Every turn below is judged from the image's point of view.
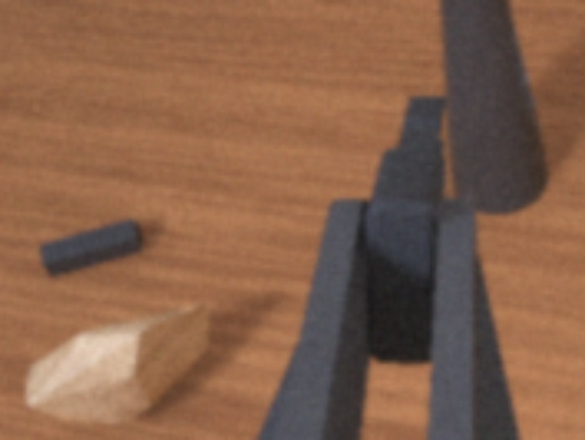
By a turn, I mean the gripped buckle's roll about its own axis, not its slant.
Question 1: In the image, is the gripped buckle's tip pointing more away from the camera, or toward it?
away

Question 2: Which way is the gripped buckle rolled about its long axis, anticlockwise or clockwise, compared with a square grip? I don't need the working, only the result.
clockwise
